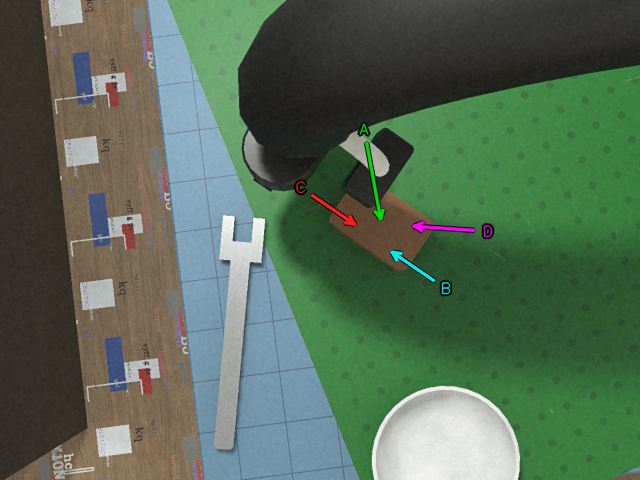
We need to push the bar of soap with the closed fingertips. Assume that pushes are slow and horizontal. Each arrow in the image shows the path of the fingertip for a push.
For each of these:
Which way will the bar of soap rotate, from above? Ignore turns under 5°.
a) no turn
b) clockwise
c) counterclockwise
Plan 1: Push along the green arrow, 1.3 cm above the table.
c
